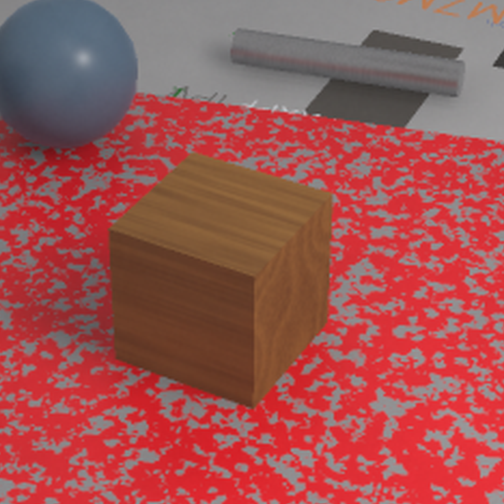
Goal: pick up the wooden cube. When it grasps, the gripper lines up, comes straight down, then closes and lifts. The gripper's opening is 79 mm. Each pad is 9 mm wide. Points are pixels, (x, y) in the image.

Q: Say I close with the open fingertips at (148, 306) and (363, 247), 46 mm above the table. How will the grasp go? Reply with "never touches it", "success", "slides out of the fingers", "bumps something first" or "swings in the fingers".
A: slides out of the fingers
